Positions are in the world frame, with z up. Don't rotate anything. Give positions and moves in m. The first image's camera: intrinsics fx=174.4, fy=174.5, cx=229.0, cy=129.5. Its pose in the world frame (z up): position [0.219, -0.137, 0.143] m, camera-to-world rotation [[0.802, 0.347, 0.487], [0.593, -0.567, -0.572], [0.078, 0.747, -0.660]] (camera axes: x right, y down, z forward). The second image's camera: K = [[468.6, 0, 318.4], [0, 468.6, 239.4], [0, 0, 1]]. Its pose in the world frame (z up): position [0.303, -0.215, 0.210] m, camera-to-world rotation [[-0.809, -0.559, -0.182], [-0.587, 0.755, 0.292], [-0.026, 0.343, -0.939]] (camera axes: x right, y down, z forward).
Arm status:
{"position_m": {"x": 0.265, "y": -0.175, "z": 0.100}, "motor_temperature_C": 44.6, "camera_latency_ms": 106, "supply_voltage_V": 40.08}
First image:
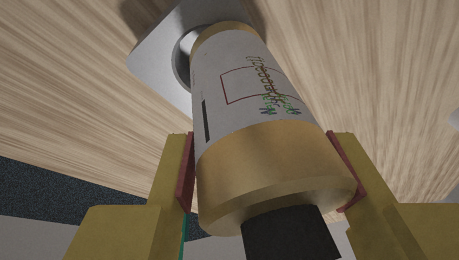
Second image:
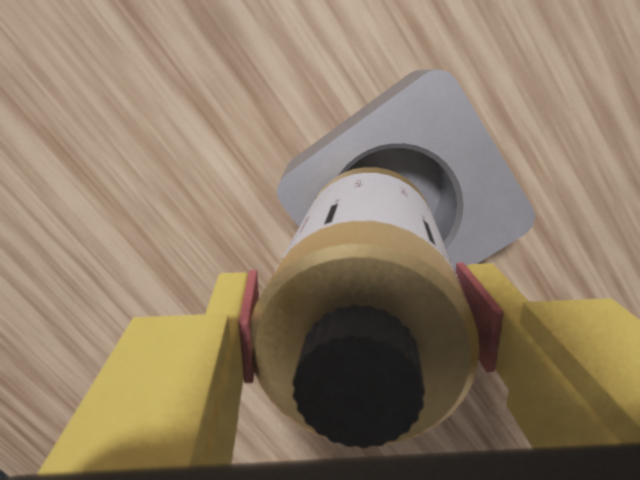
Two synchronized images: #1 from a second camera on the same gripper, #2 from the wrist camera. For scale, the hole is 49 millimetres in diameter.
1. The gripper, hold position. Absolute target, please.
{"x": 0.265, "y": -0.175, "z": 0.100}
